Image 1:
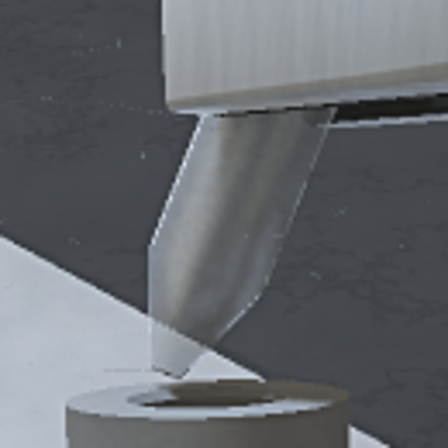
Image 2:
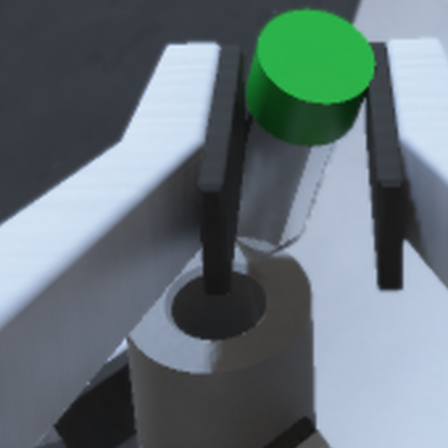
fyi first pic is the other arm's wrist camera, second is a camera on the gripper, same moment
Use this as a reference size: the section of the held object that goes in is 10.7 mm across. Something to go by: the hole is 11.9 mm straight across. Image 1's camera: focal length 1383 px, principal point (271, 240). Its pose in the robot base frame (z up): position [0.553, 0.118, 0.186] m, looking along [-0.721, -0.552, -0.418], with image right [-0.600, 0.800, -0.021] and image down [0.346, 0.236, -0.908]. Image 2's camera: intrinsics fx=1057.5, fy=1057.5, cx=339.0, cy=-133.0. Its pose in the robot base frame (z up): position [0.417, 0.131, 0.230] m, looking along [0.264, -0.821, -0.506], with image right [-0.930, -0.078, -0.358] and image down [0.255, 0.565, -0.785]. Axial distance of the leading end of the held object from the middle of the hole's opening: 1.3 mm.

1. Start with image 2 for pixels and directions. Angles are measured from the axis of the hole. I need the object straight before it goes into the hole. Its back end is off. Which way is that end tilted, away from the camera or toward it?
Toward the camera.
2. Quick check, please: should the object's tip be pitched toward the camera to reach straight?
Yes
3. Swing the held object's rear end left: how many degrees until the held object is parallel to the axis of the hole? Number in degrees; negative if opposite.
11
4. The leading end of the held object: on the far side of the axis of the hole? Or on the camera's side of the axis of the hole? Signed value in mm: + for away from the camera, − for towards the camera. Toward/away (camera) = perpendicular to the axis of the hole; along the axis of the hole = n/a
6
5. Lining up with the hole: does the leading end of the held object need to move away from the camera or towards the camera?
towards
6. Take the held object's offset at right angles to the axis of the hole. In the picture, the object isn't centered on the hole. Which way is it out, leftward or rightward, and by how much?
Rightward, 5 mm
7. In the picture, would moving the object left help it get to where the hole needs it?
Yes
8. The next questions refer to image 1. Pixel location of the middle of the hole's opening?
(208, 397)
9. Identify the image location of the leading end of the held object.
(165, 373)
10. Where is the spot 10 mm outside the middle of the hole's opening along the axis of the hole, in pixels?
(205, 275)
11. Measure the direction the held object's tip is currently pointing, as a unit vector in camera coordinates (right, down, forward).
[-0.37, 0.93, -0.03]
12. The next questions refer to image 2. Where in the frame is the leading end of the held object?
(252, 253)
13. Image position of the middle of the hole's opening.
(218, 299)
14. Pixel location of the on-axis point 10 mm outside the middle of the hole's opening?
(214, 233)
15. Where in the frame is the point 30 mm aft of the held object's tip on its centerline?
(298, 110)
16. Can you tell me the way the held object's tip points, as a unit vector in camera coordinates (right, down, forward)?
[-0.22, 0.76, 0.61]
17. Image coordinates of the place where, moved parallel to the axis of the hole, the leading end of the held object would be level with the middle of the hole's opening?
(253, 261)
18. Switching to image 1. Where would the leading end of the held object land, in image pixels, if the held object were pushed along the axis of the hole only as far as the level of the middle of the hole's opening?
(166, 387)
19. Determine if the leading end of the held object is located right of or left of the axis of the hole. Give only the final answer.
left
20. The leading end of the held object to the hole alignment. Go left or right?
right
